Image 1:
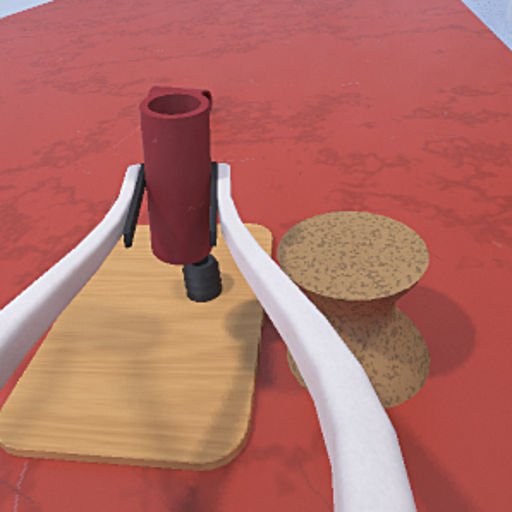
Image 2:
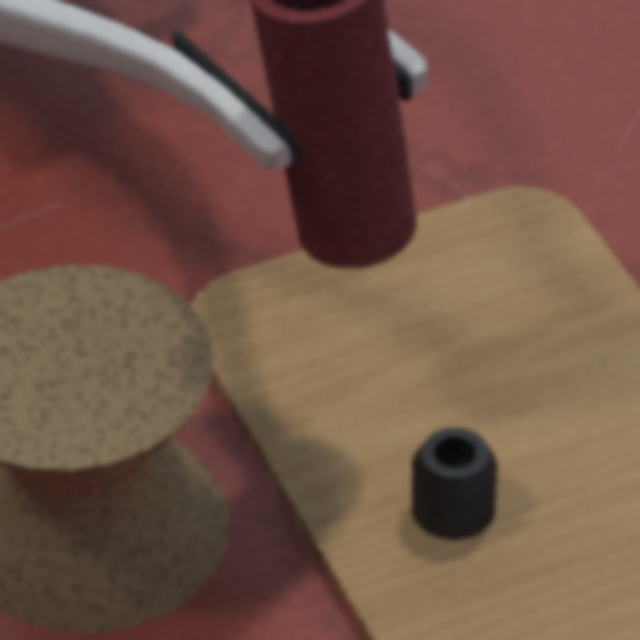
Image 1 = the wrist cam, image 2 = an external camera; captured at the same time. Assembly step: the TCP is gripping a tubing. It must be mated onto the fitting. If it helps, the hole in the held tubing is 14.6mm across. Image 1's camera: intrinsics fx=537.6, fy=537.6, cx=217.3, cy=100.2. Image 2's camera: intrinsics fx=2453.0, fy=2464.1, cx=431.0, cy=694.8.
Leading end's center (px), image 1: (182, 245)
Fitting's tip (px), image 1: (199, 260)
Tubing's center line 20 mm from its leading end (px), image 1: (179, 189)
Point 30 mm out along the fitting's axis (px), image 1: (188, 189)
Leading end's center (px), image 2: (357, 228)
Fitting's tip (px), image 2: (455, 452)
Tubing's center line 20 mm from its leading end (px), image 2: (340, 129)
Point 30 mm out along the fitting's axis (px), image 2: (459, 316)
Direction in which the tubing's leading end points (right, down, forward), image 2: [0.11, 0.60, 0.79]
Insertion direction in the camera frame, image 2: [-0.01, 0.61, 0.79]
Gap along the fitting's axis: 26.1 mm
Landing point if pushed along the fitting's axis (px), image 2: (359, 347)
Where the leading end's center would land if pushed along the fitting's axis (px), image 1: (194, 313)
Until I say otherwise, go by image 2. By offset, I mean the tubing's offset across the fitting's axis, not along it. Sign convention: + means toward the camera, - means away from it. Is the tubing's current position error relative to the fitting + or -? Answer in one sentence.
The error is -.
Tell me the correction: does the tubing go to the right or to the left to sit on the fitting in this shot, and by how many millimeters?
To the right, 15.9 millimeters
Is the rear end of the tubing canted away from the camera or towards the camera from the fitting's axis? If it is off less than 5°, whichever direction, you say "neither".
neither
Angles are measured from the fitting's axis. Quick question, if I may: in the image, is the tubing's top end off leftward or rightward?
It is off 7° leftward.
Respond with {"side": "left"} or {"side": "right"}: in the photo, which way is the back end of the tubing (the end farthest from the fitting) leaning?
{"side": "left"}
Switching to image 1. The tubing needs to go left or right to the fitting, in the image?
Right
